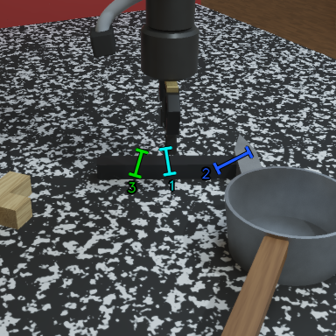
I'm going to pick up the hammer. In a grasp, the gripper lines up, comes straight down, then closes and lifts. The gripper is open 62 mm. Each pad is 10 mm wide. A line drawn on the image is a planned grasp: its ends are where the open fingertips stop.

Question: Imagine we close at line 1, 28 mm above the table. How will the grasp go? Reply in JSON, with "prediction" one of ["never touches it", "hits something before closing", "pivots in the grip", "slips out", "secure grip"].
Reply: {"prediction": "never touches it"}
